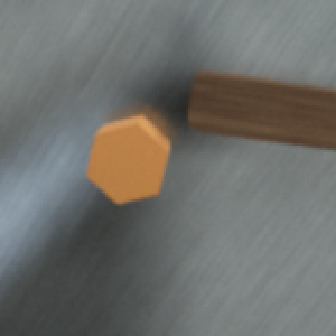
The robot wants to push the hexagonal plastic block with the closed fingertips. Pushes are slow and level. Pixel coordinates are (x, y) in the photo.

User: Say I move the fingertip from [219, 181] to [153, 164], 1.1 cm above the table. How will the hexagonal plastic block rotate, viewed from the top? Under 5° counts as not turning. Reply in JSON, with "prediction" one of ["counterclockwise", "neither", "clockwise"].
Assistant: {"prediction": "neither"}
